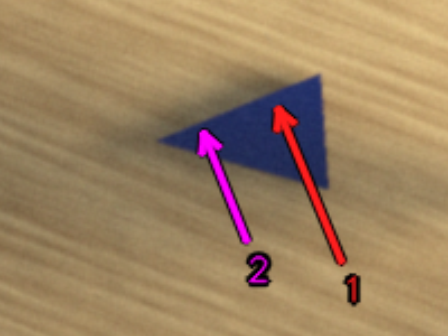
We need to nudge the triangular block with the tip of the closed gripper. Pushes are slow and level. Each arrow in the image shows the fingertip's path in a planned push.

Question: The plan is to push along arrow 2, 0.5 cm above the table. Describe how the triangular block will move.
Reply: It slides, and turns clockwise by about 30° (seen from above).
